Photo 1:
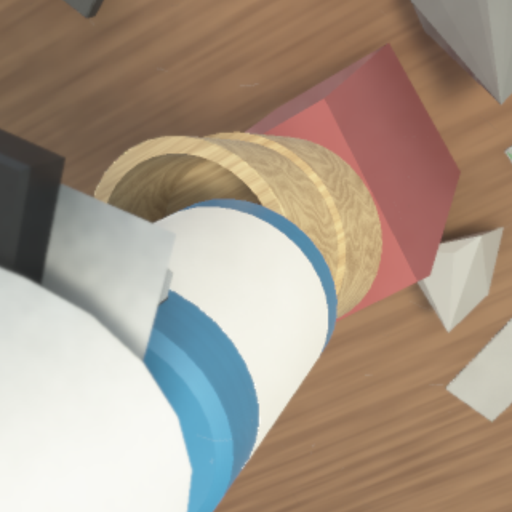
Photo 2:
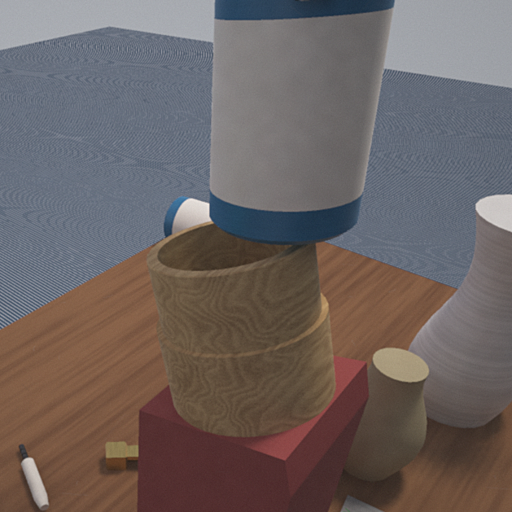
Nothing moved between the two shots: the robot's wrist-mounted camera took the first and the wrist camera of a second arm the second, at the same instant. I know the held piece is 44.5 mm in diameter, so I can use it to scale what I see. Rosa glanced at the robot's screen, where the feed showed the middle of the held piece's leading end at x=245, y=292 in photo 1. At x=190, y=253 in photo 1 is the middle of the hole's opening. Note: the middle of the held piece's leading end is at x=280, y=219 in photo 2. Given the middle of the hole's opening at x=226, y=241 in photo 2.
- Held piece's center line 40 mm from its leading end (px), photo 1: x=172, y=356
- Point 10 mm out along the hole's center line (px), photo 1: x=166, y=258
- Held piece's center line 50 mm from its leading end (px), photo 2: x=297, y=44
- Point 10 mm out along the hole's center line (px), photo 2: x=221, y=212
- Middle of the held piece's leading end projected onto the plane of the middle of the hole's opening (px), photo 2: x=282, y=231
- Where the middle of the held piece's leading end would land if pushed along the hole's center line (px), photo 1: x=254, y=289
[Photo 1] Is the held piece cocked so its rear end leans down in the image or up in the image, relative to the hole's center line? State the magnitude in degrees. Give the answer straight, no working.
Down, 10°
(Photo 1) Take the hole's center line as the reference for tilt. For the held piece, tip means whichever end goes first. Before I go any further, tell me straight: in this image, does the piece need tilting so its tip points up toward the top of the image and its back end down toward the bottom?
No
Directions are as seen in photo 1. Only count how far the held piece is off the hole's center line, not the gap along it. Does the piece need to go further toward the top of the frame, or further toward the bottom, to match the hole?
Further toward the top
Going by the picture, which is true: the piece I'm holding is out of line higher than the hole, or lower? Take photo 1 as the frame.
lower
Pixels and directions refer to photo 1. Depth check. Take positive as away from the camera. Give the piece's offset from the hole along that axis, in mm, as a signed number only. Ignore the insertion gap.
-13.0
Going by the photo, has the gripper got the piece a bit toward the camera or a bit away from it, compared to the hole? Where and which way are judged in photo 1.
A bit toward the camera, 13.0 mm.
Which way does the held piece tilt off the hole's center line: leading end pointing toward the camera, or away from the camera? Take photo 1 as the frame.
Away
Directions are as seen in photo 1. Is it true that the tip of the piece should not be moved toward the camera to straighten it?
No
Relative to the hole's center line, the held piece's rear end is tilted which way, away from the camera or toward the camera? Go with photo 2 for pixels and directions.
Toward
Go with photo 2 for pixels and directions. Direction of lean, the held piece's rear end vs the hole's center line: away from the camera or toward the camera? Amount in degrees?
Toward, 4°
